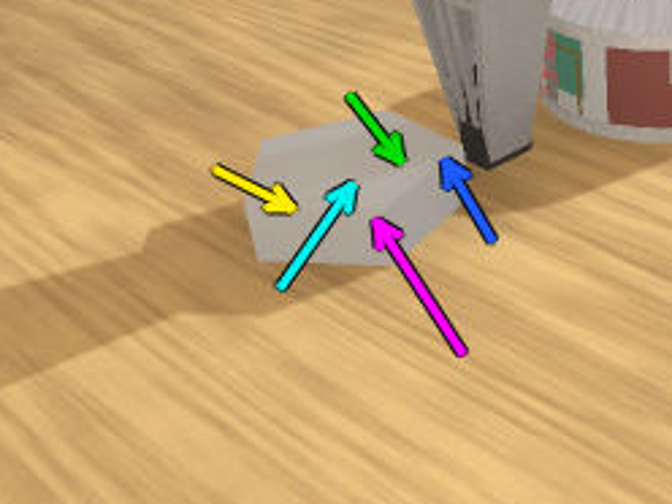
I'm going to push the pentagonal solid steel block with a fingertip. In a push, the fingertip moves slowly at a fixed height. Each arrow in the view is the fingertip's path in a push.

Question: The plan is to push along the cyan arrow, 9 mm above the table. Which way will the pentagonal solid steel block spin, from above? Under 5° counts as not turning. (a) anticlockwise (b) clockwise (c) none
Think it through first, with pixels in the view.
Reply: The push goes from (281, 286) to (351, 186).
In the view, it goes mostly up.
The center of mass is at (354, 185).
The push's line passes through the center of mass.
Pushing up, through the center of mass, slides it with almost no turn.
Answer: c
